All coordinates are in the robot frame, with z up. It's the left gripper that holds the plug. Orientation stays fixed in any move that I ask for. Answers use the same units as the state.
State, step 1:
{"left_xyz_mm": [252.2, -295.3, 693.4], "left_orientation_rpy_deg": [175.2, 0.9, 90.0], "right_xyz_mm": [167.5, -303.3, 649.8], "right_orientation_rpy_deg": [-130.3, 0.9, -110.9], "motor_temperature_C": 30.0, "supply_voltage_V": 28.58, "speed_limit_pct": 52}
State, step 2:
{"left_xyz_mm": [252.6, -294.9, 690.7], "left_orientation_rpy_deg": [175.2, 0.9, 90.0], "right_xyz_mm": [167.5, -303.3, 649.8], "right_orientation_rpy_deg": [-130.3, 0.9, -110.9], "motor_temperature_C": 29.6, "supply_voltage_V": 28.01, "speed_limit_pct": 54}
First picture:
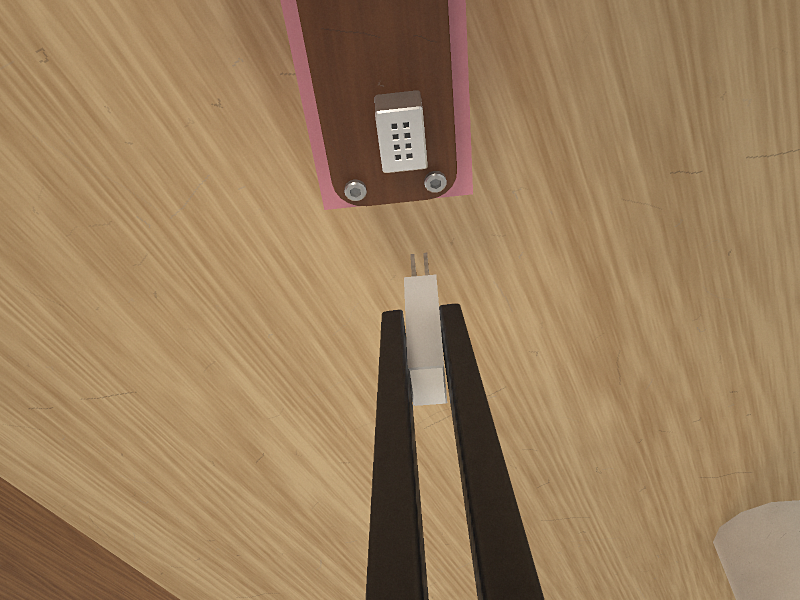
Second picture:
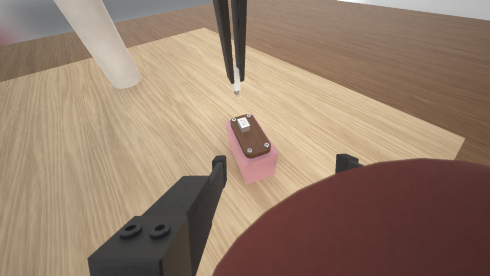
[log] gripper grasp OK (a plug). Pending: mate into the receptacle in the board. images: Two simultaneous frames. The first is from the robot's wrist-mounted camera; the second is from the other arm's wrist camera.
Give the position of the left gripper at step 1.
[252.2, -295.3, 693.4]

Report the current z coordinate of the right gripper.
649.8
